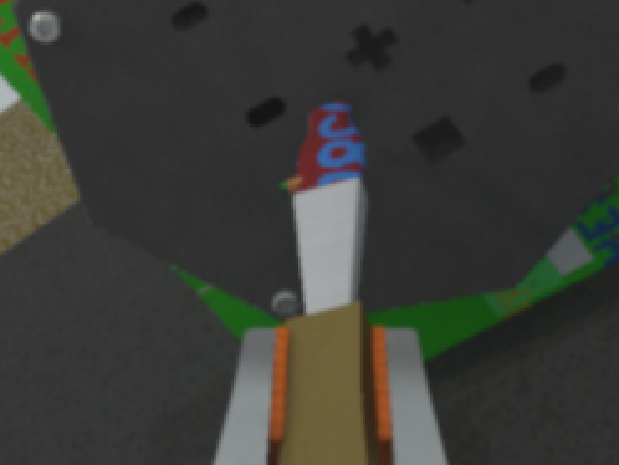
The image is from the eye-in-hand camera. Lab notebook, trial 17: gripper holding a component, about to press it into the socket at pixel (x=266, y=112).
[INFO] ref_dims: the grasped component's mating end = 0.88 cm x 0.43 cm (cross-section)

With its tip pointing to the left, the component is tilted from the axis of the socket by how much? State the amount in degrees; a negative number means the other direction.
0.0

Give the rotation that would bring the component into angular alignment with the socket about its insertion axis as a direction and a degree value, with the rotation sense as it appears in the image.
anticlockwise 16.2 deg

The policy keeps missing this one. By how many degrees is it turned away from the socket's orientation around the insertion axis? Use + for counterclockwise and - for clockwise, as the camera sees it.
-16.2°

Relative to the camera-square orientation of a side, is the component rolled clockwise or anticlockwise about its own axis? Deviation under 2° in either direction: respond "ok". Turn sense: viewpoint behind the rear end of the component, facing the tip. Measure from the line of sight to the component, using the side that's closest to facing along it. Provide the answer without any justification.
Anticlockwise

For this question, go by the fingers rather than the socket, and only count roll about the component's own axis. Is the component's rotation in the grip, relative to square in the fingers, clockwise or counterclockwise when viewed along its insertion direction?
Counterclockwise

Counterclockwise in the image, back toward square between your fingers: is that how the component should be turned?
No

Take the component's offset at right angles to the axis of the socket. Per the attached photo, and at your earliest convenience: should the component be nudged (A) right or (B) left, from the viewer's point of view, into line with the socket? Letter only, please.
B

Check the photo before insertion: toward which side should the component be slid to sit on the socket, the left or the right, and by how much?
The left, 13 mm

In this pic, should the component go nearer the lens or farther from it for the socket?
Farther
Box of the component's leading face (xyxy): [311, 101, 350, 124]
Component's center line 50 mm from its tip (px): (330, 273)
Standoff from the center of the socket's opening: 3 mm
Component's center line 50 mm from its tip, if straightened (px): (330, 273)
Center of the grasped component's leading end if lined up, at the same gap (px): (265, 120)
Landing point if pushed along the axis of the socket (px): (330, 105)
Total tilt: 0.0°
